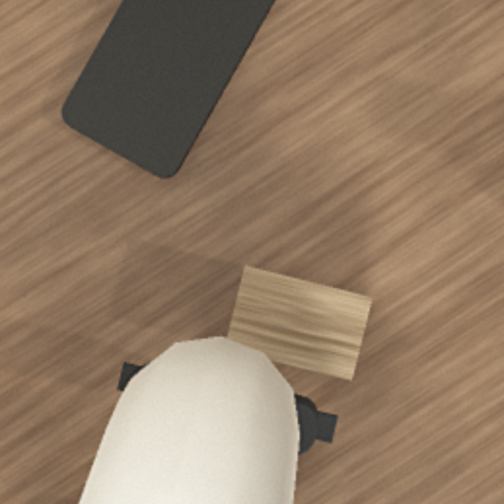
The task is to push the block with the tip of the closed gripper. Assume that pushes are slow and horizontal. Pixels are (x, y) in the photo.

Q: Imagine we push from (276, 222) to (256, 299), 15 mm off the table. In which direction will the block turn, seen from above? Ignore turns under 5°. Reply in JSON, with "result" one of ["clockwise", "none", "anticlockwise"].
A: {"result": "anticlockwise"}
